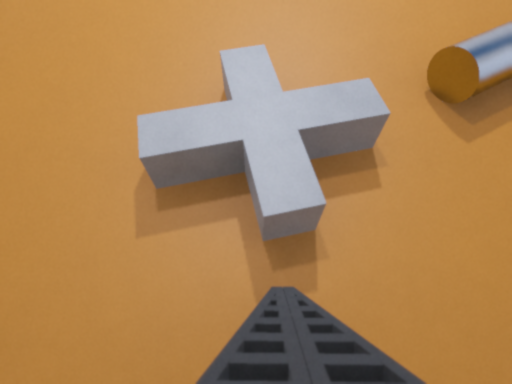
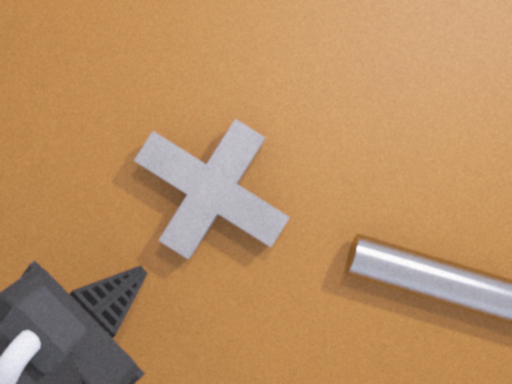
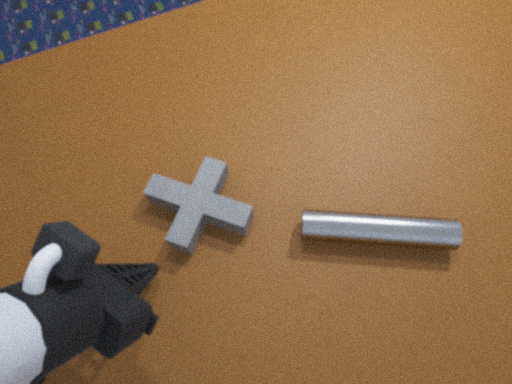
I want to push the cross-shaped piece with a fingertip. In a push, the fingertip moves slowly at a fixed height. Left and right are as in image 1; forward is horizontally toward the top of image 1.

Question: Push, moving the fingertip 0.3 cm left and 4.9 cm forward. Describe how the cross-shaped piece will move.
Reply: It slides along with almost no turn.

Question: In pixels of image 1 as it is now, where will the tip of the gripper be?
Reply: (272, 191)

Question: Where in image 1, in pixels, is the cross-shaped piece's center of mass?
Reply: (263, 132)

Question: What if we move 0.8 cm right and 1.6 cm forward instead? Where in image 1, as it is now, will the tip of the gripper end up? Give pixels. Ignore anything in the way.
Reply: (298, 255)

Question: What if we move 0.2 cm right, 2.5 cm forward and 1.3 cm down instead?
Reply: (283, 248)
